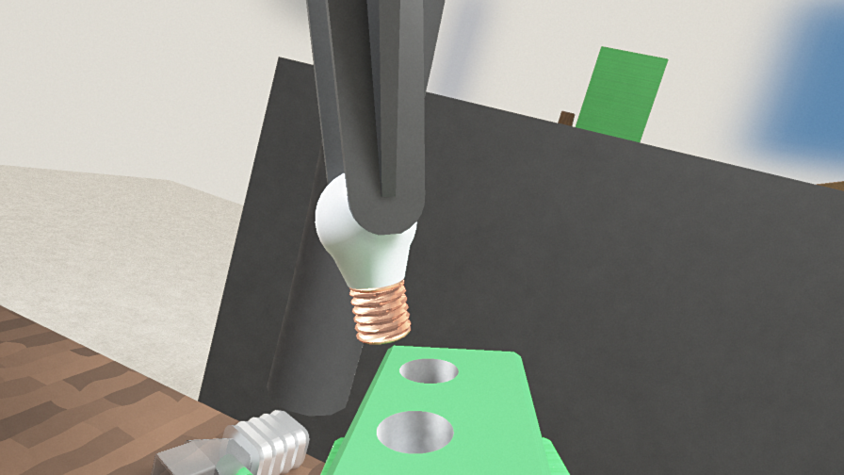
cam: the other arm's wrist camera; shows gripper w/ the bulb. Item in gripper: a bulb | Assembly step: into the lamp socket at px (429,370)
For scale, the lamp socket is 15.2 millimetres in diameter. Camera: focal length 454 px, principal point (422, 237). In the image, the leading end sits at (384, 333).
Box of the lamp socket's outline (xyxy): [399, 358, 458, 383]
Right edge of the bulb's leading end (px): (410, 330)
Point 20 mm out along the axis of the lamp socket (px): (430, 294)
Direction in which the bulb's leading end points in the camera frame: [0.13, 0.98, 0.18]
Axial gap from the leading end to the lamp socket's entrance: 10.4 mm
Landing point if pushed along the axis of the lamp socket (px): (384, 373)

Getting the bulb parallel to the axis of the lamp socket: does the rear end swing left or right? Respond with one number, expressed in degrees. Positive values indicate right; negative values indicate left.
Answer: 8.1

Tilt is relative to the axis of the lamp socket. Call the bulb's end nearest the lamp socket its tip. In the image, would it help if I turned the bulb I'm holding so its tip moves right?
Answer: No

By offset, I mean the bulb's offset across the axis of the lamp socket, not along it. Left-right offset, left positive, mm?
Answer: 11.5 mm

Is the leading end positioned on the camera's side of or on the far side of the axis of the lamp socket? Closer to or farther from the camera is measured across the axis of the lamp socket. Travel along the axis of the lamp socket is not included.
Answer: Camera's side

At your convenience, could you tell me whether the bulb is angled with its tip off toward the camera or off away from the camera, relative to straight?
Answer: Away

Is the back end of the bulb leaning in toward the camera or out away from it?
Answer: toward
